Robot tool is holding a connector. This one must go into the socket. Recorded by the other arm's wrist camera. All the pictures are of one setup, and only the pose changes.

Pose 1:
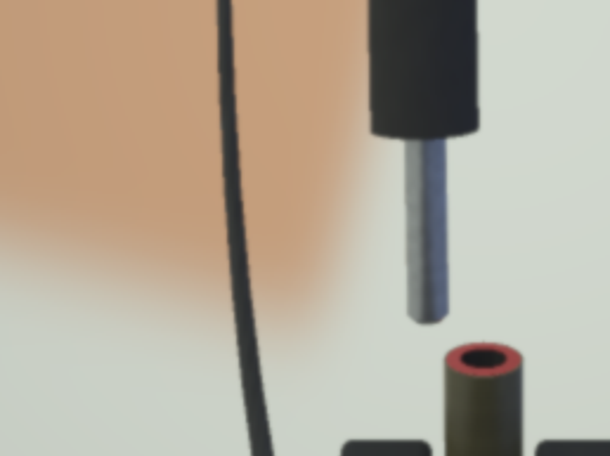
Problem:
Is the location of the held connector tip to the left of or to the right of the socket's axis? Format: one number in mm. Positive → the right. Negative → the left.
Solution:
-5.3
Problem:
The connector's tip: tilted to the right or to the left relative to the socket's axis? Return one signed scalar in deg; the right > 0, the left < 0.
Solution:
1
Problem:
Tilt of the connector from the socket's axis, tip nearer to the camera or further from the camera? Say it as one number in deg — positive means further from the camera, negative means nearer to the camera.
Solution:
-1
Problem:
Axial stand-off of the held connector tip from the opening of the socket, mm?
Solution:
6.3 mm

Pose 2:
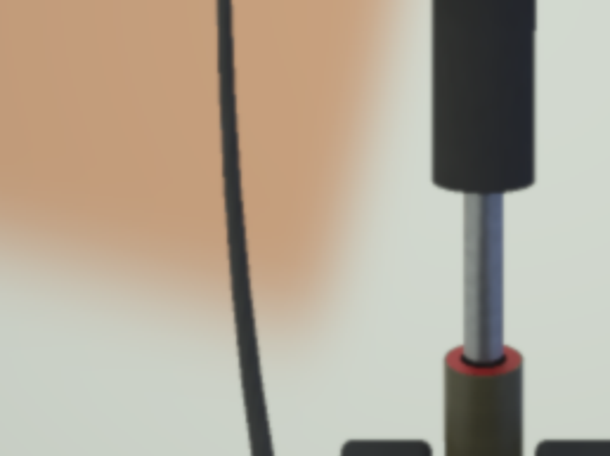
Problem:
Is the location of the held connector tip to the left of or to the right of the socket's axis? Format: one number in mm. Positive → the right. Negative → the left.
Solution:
0.0
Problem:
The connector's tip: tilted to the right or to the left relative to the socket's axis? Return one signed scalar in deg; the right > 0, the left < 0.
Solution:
0
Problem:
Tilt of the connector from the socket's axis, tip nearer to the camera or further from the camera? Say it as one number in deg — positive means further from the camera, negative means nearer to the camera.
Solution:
0
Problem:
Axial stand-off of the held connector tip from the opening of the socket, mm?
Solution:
0.2 mm

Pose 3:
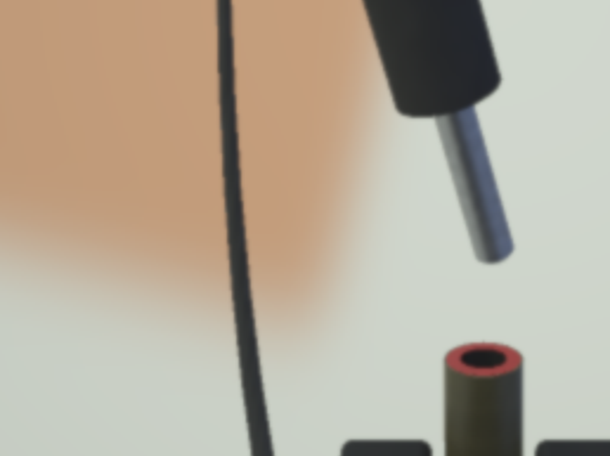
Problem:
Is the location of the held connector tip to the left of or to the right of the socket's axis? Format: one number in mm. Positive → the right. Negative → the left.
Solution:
1.2
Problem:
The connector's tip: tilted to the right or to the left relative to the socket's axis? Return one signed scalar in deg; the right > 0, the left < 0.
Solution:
14
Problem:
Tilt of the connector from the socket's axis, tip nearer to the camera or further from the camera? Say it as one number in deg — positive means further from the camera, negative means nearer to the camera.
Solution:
14
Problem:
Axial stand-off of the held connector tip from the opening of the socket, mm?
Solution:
11.0 mm

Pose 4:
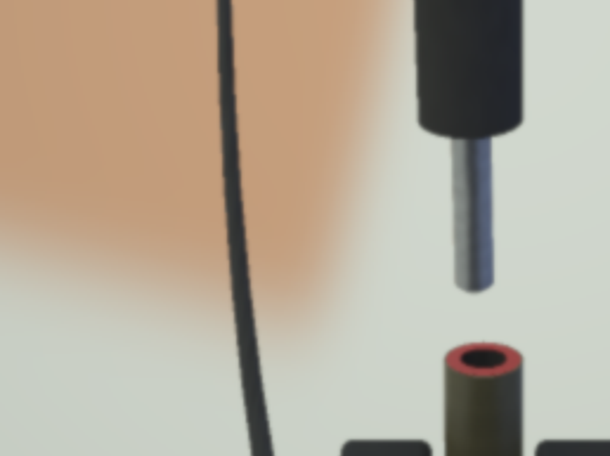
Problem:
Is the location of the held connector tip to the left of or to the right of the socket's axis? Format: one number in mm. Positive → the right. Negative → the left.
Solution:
-0.9
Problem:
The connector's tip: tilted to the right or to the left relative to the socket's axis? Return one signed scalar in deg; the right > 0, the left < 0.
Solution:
1
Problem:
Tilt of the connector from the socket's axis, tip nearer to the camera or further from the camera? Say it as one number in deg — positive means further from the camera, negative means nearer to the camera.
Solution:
11
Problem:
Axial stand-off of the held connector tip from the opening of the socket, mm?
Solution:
7.1 mm

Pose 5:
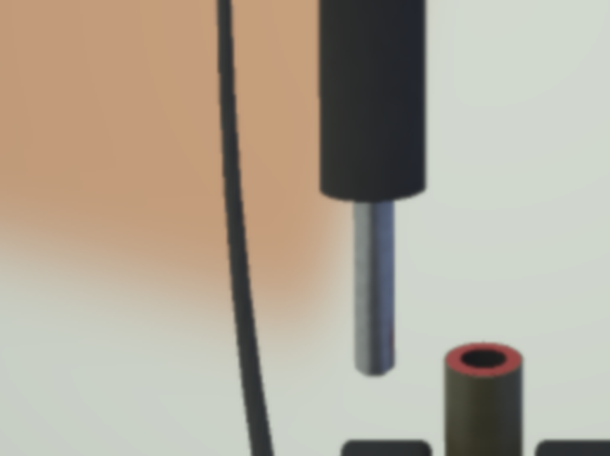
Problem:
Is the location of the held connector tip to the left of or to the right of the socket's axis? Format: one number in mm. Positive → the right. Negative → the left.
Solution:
-10.7
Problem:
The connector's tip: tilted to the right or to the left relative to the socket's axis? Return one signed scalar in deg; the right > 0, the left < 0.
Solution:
0
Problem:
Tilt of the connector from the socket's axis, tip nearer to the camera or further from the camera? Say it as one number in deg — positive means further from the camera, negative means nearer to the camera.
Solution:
0
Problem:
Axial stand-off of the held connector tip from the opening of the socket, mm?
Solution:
0.1 mm

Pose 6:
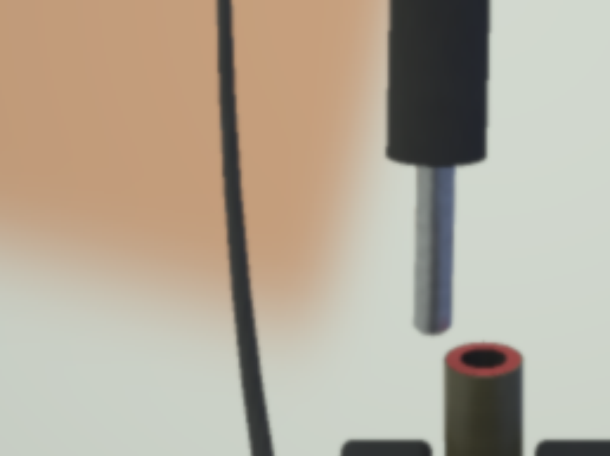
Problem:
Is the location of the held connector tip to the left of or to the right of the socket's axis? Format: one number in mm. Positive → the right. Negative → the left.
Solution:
-5.2
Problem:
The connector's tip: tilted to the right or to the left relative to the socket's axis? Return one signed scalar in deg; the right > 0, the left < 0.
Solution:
-1
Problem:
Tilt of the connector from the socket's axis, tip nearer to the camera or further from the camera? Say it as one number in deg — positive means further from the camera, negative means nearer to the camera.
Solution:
-1
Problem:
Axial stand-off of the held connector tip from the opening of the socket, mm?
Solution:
1.9 mm

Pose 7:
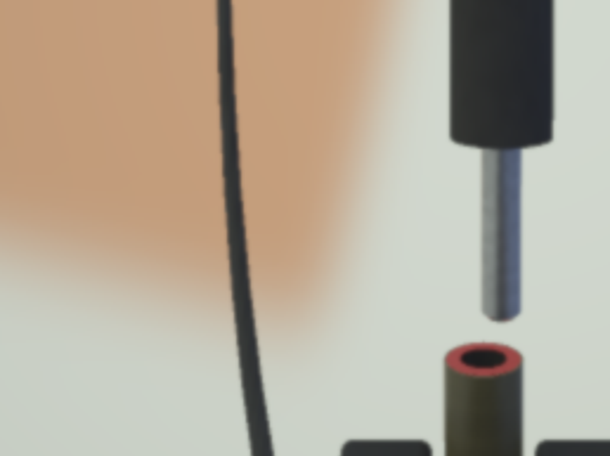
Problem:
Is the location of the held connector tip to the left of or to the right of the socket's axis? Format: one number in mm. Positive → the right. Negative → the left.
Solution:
1.8
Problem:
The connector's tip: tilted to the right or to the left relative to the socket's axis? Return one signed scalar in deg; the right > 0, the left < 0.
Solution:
0
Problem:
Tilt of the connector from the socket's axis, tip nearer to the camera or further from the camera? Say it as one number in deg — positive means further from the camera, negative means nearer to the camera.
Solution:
0
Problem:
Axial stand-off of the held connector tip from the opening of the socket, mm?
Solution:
4.4 mm

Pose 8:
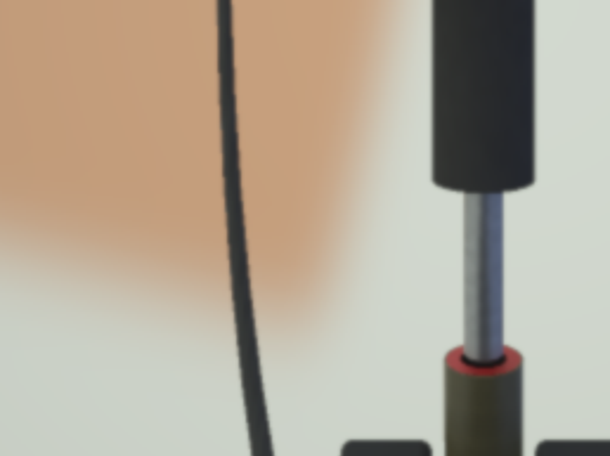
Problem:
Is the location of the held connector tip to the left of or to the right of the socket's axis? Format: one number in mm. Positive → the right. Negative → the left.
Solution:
0.0
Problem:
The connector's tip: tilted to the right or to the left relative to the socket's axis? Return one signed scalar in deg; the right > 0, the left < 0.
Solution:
0
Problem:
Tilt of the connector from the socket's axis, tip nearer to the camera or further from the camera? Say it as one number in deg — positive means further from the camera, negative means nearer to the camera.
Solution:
0
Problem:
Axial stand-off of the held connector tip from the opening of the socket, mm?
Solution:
0.1 mm
